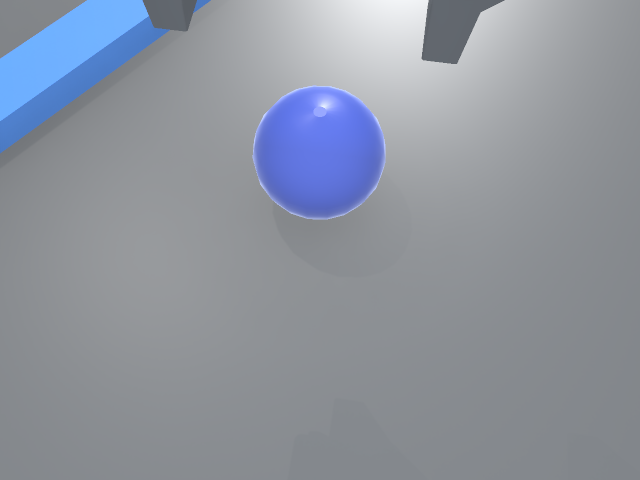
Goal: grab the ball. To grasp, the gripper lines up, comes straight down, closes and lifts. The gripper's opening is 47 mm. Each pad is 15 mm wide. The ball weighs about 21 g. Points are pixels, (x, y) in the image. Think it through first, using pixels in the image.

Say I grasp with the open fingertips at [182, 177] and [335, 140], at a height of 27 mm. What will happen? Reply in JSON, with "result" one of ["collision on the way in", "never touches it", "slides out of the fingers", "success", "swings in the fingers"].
Way in: a finger hits the ball at [334, 107].
Answer: {"result": "collision on the way in"}
